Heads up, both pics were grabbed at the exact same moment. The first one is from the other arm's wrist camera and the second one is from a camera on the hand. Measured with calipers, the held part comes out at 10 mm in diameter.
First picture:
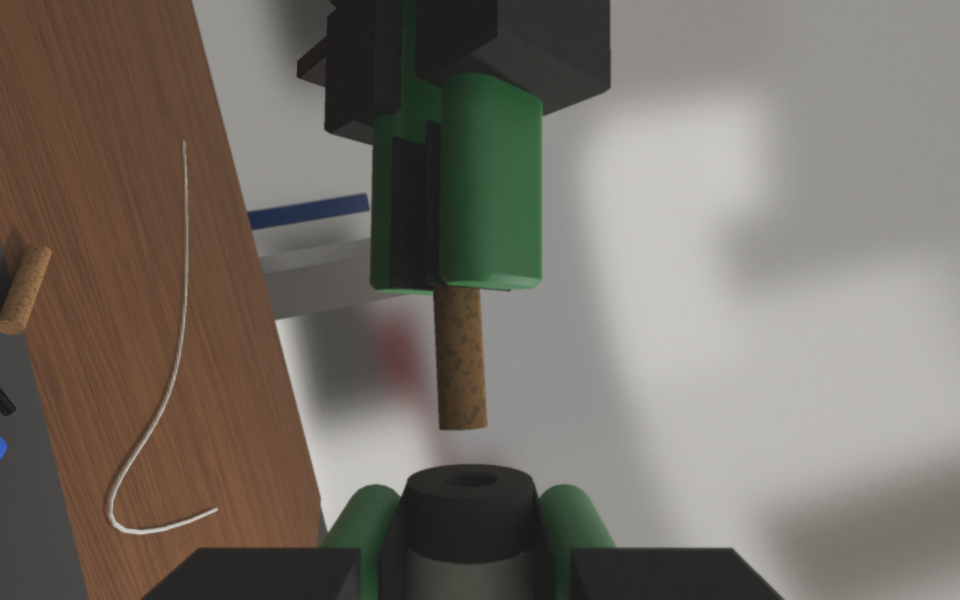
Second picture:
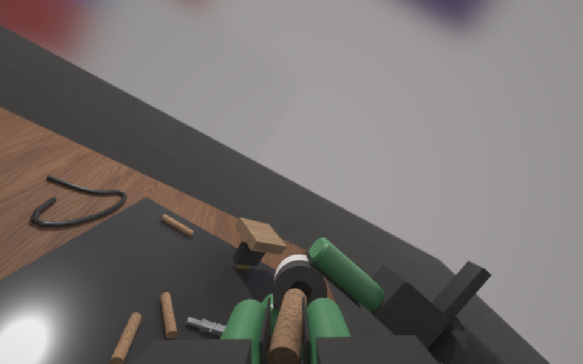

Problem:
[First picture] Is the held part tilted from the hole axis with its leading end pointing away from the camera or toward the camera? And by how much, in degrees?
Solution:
Toward, 4°
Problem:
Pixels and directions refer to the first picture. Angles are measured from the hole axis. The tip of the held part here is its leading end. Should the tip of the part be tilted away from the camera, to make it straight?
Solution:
Yes
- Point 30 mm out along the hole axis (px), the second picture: (302, 320)
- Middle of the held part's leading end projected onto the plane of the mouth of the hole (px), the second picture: (294, 292)
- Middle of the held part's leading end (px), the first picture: (463, 427)
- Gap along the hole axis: 9.8 mm
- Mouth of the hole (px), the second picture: (300, 293)
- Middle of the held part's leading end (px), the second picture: (295, 300)
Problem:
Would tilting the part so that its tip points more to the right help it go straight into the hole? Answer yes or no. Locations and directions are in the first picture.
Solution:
no
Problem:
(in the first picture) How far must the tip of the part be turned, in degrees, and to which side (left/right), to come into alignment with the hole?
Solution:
3 degrees, left
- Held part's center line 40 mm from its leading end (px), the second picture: (286, 346)
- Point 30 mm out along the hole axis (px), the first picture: (470, 328)
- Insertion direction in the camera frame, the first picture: [0.00, 1.00, -0.06]
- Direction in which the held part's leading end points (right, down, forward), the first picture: [0.05, 0.99, -0.12]
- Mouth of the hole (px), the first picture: (469, 478)
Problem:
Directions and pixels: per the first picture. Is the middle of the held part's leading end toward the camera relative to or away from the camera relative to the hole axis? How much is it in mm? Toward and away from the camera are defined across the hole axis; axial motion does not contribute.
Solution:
Away, 2.1 mm
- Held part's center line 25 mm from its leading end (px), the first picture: (457, 306)
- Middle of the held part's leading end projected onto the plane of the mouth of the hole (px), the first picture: (463, 476)
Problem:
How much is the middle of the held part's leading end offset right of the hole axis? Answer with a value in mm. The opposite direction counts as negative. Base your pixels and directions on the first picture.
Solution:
-1.4
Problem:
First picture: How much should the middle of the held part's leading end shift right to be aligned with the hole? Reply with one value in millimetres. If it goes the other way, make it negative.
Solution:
+1.4
